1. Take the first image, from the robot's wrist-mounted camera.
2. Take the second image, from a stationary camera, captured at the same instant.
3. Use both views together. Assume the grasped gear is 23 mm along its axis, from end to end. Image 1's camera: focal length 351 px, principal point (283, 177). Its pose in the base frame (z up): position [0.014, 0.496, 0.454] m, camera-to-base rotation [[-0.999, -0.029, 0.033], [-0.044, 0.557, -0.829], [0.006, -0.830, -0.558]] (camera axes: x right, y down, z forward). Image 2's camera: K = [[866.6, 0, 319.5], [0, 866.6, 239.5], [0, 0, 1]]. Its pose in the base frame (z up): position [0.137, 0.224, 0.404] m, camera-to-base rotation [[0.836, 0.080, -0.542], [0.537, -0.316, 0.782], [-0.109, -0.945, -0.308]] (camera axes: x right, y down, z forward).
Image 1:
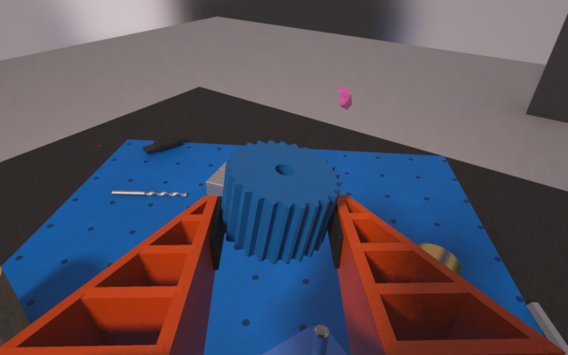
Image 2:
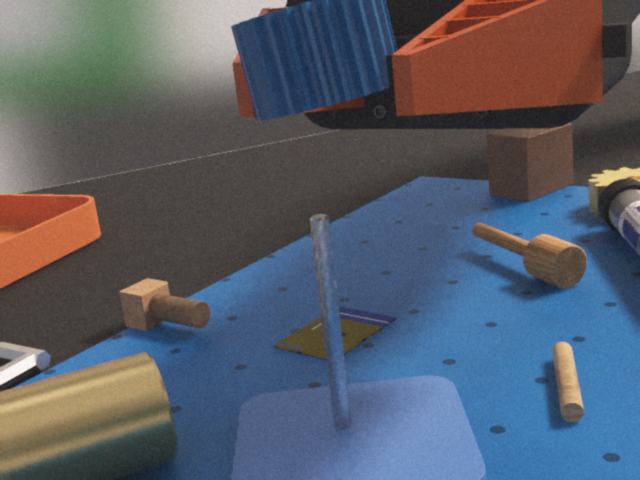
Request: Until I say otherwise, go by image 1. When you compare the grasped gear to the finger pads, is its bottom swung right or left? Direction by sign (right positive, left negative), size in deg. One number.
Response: -10
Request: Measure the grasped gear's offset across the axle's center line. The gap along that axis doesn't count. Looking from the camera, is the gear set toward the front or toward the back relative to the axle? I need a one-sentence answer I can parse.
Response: It is set toward the back.
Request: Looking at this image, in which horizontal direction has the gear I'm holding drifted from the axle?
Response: To the left.
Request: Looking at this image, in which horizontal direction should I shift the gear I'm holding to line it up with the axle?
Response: To the right.
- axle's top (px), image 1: (321, 329)
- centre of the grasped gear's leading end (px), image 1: (272, 223)
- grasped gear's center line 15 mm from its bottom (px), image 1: (280, 190)
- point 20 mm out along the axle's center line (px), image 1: (325, 295)
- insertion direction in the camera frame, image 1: [-0.01, 0.83, 0.56]
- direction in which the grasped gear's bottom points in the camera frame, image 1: [-0.18, 0.81, 0.55]
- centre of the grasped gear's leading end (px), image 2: (330, 100)
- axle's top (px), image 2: (319, 216)
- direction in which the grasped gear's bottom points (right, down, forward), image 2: [0.26, 0.94, 0.21]
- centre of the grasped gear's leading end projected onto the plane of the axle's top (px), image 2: (345, 240)
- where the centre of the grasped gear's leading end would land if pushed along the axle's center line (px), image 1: (273, 290)
